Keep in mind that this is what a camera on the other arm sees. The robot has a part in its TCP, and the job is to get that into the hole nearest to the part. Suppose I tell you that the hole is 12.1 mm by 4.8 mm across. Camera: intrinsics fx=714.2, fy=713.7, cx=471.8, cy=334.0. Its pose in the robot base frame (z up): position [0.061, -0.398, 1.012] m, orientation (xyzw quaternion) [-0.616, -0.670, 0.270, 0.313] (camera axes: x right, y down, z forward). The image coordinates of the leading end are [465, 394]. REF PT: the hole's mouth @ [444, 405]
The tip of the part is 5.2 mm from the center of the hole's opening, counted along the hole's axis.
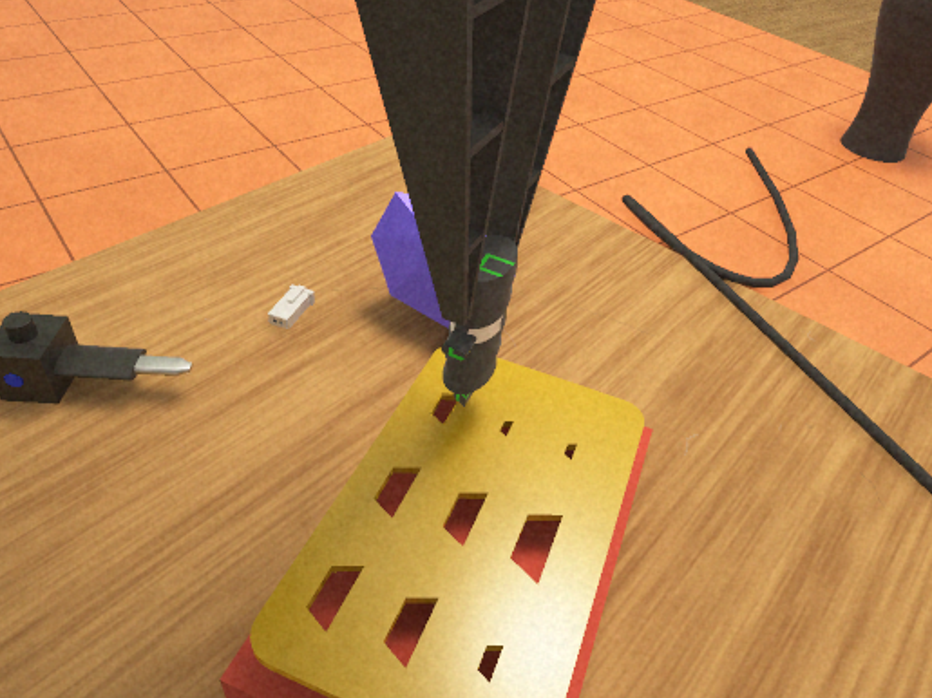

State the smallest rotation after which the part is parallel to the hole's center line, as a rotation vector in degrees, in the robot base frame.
[2, -1, 0]

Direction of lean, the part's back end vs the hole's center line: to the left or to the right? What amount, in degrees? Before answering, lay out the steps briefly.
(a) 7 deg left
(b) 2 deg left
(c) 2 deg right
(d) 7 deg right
Leading end at [465, 394]
30 mm back along its center line: [479, 313]
If it were straight, that would be at [474, 311]
The difference has a component of 5.2 px to the right
At about 3.99 px/mm, that's 5.2 / 3.99 = 1.3 mm
Its back end leans asin(1.3 / 30) = 2° that way, so its leading end points to the left
=> c

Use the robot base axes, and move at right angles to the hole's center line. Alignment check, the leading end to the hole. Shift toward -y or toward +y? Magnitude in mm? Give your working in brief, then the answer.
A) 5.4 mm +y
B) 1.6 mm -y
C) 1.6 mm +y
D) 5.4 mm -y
Move to the right ≈ -5.4 mm, along [0.01, 1.00, 0.00]
Move further from the camera ≈ -0.2 mm, along [-1.00, 0.01, 0.00]
y: -5.4 × 1.0 + -0.2 × 0.01 = -5.4 mm
=> D

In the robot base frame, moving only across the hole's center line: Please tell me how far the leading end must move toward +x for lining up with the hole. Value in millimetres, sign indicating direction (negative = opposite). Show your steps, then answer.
Move to the right ≈ -5.4 mm, along [0.01, 1.00, 0.00]
Move further from the camera ≈ -0.2 mm, along [-1.00, 0.01, 0.00]
x: -5.4 × 0.01 + -0.2 × -1.0 = 0.1 mm
=> 0.1

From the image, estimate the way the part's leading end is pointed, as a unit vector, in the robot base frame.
[-0.01, -0.04, -1.00]
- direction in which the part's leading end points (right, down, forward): [-0.13, 0.73, 0.67]
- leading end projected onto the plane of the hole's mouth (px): [463, 407]
